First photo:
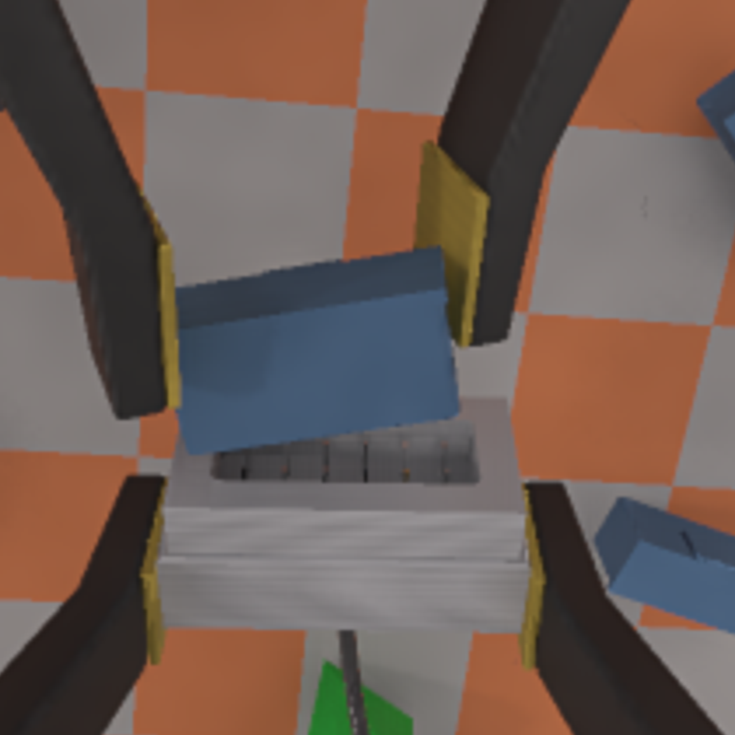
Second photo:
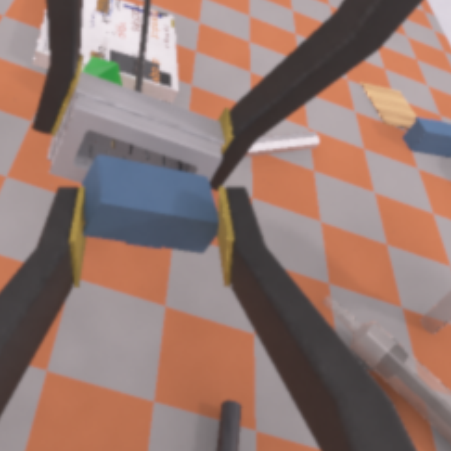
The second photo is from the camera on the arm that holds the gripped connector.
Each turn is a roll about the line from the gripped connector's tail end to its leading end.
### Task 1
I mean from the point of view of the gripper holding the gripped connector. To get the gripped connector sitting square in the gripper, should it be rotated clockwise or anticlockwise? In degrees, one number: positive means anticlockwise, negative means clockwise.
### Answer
25
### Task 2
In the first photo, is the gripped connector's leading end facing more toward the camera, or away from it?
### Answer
Away
